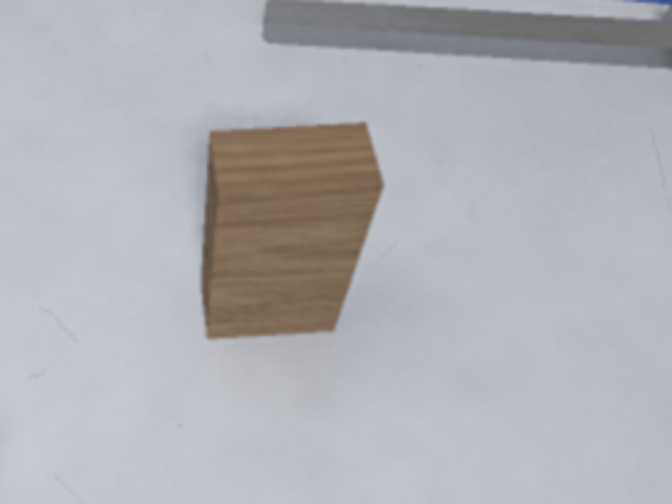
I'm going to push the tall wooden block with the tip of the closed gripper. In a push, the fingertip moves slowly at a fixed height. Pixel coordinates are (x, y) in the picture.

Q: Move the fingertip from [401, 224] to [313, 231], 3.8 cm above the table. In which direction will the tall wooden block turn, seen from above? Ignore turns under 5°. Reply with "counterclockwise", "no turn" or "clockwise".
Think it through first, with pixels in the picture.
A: In the picture, it goes mostly left.
The center of mass is at [278, 241]. Projected to the push's height, it's at [276, 253].
The push's line passes above the center of mass.
Pushing left, above the center of mass, turns it counterclockwise.
Answer: counterclockwise
